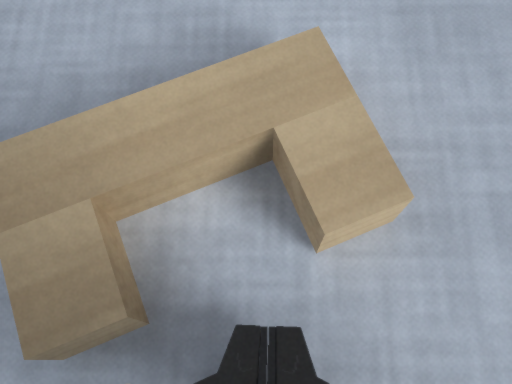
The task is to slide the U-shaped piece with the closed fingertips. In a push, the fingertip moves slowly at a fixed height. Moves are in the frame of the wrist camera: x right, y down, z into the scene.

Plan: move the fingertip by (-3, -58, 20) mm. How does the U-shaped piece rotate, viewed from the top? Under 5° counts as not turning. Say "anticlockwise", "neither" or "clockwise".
anticlockwise

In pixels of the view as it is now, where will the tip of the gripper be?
(254, 112)

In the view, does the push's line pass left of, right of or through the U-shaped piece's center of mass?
Right of it
